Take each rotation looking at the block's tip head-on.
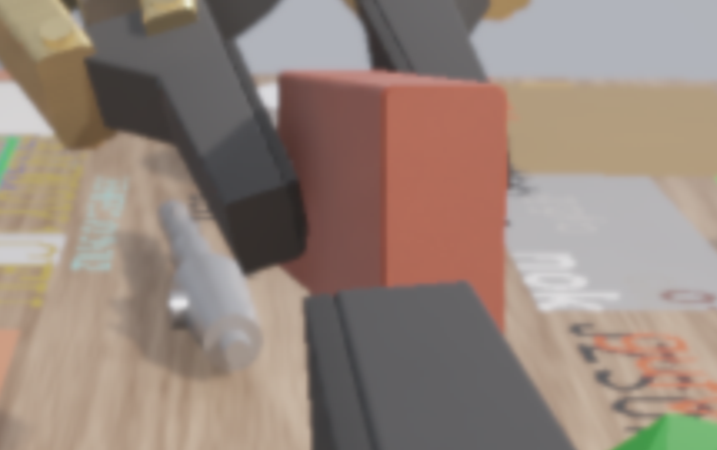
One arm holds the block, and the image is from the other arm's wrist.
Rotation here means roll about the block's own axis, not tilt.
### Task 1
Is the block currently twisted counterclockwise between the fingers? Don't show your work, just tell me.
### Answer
no
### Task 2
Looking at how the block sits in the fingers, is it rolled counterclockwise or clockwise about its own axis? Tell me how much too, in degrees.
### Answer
17° clockwise
